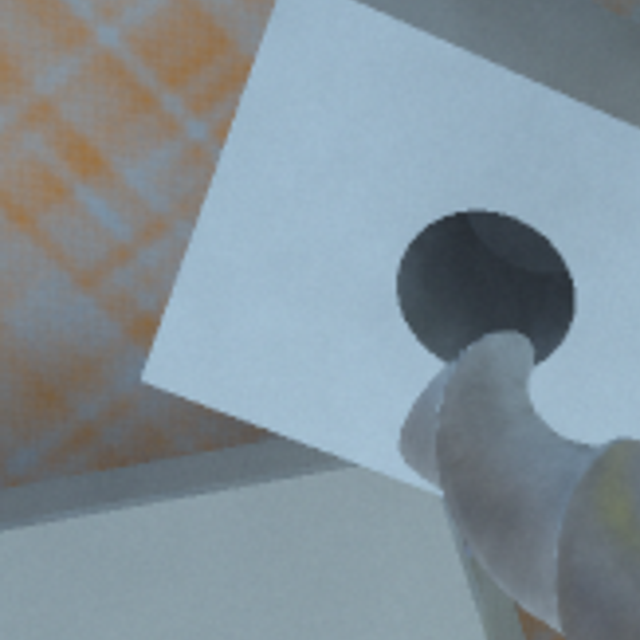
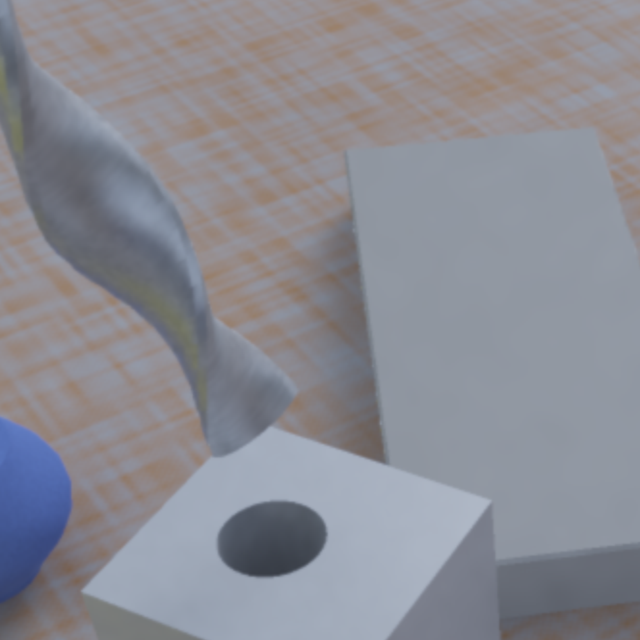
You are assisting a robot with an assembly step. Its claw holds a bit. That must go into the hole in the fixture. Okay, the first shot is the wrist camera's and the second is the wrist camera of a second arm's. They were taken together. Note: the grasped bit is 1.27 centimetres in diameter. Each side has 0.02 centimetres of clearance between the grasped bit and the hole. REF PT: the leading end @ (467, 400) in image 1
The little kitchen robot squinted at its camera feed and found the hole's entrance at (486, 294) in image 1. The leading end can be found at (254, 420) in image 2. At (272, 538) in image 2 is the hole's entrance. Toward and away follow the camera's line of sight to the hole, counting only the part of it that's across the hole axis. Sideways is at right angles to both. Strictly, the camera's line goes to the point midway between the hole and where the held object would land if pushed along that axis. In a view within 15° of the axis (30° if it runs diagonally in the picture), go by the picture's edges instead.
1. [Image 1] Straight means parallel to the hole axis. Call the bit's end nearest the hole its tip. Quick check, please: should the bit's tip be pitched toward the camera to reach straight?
Yes
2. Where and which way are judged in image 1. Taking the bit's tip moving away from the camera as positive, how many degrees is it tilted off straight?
13°
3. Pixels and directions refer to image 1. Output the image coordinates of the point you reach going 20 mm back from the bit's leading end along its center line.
(531, 469)
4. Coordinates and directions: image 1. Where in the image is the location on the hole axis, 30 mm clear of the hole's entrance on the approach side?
(419, 409)
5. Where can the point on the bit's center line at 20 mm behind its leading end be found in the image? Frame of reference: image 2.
(158, 286)
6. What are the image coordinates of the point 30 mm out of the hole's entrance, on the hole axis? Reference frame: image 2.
(228, 332)
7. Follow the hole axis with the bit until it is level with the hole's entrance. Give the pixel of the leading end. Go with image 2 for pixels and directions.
(274, 514)
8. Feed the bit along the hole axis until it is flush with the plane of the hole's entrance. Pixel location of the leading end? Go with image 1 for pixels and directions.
(496, 345)
